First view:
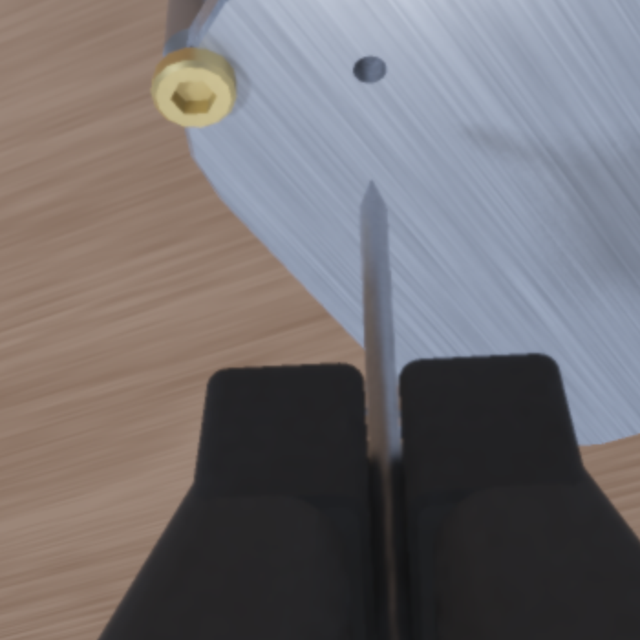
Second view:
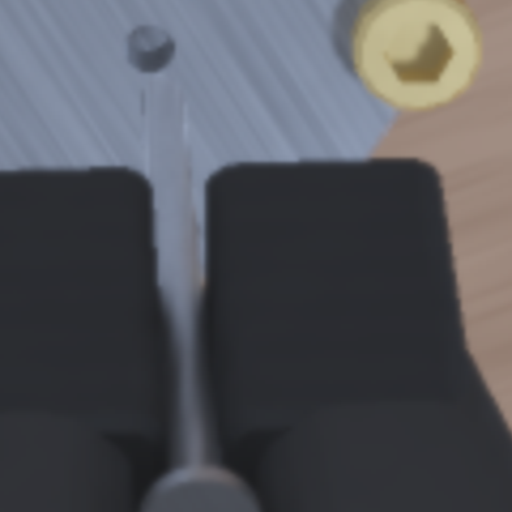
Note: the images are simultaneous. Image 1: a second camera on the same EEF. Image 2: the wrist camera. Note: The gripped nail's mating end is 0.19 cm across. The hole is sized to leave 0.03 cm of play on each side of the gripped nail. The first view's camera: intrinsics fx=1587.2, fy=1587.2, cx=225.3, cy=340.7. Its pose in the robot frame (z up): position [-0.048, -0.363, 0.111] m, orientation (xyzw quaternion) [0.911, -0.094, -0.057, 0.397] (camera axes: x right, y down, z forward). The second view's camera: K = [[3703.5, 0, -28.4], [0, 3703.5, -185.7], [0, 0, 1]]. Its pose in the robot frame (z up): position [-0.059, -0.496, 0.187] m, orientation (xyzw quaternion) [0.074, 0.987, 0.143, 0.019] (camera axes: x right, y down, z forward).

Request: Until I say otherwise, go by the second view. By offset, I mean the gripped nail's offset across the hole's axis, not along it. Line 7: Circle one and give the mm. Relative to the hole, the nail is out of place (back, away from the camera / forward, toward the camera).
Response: Forward, toward the camera, 2.2 mm
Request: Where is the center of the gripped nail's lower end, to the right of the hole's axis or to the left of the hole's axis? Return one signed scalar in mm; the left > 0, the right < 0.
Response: -0.4
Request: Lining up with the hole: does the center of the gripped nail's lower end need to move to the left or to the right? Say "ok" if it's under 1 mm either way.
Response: ok
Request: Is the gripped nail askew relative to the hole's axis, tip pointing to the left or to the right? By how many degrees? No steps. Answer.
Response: 0.0°
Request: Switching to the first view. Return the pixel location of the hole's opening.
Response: [369, 69]
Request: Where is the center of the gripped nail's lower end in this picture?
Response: [371, 181]
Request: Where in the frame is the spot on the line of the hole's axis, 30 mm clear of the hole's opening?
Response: [386, 380]
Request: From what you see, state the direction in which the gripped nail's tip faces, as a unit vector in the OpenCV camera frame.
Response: [0.03, -0.73, 0.68]
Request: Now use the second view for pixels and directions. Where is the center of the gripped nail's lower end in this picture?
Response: [160, 75]
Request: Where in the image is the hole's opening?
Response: [149, 48]
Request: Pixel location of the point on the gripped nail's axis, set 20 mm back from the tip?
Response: [175, 249]
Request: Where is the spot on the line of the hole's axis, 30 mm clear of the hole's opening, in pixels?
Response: [170, 304]
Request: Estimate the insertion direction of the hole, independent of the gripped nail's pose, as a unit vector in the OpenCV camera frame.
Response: [0.02, -0.28, 0.96]
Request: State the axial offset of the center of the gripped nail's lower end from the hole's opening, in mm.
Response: 9.6
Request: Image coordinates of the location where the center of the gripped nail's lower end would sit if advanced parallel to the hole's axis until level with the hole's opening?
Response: [153, 4]
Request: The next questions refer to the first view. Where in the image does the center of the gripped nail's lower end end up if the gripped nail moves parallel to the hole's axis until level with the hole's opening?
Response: [367, 94]
